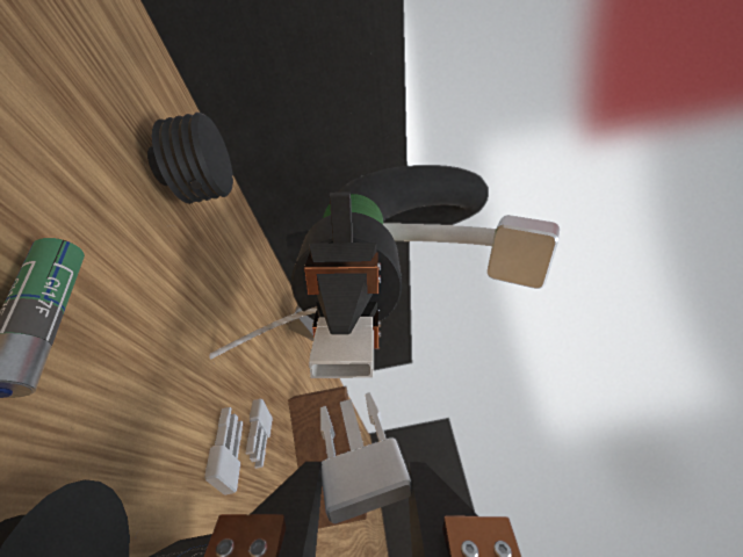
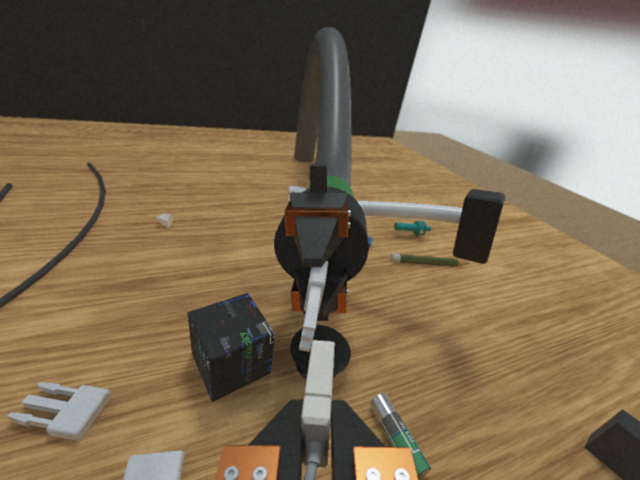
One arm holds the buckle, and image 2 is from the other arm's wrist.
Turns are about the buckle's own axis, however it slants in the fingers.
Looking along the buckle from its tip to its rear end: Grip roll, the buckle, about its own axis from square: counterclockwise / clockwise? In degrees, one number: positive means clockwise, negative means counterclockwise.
11
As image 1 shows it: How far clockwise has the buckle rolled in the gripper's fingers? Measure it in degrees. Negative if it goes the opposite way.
-11
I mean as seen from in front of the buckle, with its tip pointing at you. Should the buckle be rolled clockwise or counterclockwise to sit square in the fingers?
Counterclockwise
